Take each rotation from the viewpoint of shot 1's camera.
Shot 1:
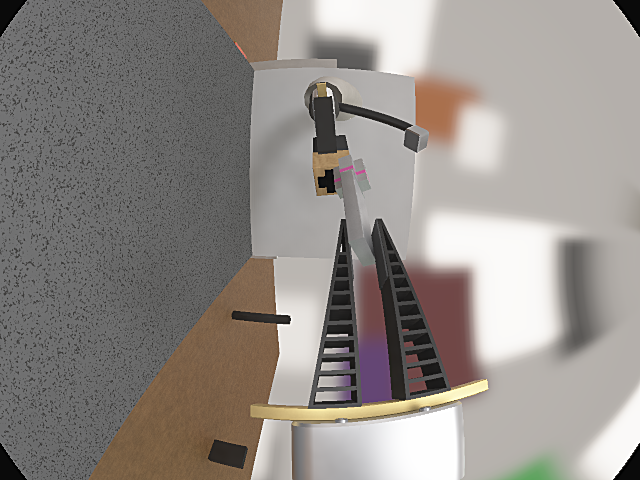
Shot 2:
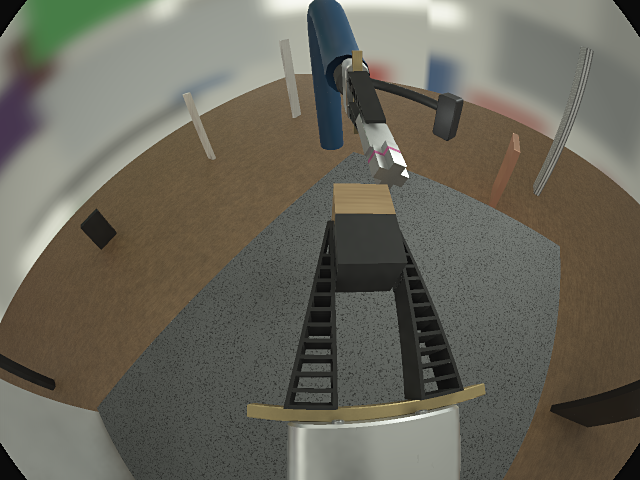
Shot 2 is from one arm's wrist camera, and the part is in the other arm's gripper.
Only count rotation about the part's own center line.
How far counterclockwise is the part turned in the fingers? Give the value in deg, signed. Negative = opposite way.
24
